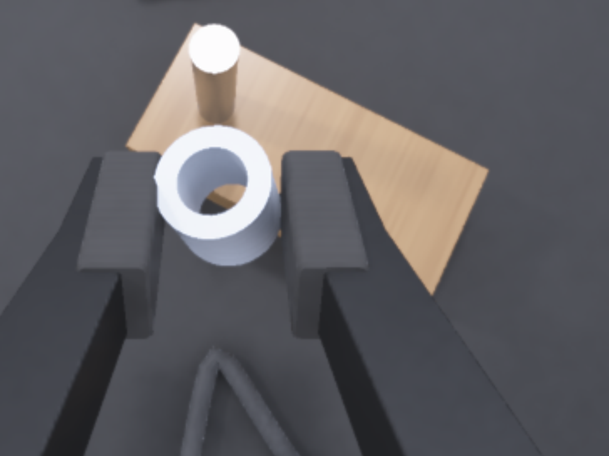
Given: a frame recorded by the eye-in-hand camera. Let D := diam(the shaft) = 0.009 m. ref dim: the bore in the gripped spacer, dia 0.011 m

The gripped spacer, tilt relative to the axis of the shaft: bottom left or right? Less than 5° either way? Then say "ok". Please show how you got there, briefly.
Bottom at [230, 214]
10 mm back along its center line: [220, 195]
If it were straight, that would be at [231, 208]
The difference has a component of 11.3 px left
At about 6.35 px/mm, that's 11.3 / 6.35 = 1.8 mm
Its top leans asin(1.8 / 10) = 10° that way, so its bottom points right
Answer: Right
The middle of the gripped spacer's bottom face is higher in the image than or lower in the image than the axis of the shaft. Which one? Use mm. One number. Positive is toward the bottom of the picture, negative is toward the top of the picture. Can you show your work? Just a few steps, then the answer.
Bottom at [230, 214], shaft at [214, 48]
Gap along the axis ≈ 2.5 mm
Pushed straight on, it lands at [230, 215]
Its miss has a component of 167.0 px toward the bottom of the picture
Scale that way ≈ 5.47 px/mm
Offset = 167.0 / 5.47 = 30.5 mm
Answer: 30.5
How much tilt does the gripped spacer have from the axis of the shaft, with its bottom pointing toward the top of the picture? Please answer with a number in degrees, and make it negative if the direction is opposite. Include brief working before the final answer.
Bottom at [230, 214]
10 mm back along its center line: [220, 195]
If it were straight, that would be at [231, 208]
The difference has a component of 13.5 px toward the top of the picture
At about 6.34 px/mm, that's 13.5 / 6.34 = 2.1 mm
Its top leans asin(2.1 / 10) = 12° that way, so its bottom points toward the bottom of the picture
Answer: -12
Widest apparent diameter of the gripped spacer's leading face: 105 px
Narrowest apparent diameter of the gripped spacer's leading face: 98 px
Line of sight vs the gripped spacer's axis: 20°
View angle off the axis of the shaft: 18°
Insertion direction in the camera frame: [0.00, 0.21, 0.98]
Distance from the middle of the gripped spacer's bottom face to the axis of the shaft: 30.6 mm
